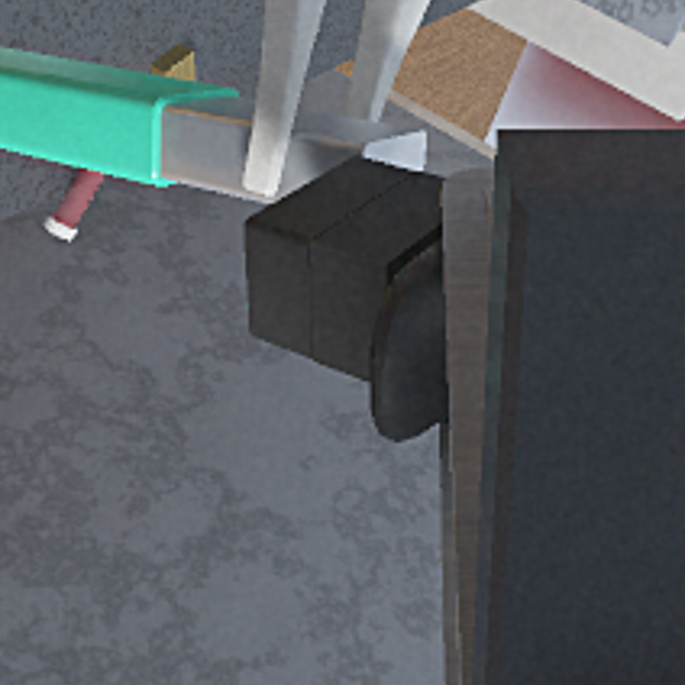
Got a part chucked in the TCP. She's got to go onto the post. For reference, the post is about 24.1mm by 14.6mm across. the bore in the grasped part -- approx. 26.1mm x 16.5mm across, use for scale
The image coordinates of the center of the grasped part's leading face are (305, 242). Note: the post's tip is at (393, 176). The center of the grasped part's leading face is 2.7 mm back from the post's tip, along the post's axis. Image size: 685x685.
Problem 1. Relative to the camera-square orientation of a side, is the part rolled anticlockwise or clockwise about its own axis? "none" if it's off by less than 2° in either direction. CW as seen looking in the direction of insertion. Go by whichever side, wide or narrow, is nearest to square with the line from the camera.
anticlockwise
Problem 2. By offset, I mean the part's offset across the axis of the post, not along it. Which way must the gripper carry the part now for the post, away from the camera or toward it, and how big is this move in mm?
Away from the camera, 29.8 mm.
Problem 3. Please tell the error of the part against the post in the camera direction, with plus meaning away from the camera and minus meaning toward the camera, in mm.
-29.8 mm
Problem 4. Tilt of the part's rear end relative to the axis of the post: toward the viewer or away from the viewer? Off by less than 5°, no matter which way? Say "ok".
ok
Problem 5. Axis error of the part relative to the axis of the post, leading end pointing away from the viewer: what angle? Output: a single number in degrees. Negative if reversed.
1
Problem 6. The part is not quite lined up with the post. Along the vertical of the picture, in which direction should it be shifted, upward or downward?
Upward
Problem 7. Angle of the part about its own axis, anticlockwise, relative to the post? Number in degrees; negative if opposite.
12
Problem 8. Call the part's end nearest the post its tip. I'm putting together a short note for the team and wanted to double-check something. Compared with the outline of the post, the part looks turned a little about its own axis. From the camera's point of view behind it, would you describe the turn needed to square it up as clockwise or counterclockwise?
Clockwise
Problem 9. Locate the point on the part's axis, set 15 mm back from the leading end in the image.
(388, 268)
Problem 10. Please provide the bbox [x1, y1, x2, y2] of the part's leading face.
[241, 152, 358, 339]
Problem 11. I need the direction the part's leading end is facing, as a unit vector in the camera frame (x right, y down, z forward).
[-0.85, -0.27, 0.45]
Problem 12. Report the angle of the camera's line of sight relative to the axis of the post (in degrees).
63
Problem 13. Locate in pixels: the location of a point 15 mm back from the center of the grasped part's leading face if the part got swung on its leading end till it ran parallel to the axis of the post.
(390, 263)
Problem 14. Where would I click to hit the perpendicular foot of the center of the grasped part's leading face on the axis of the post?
(406, 179)
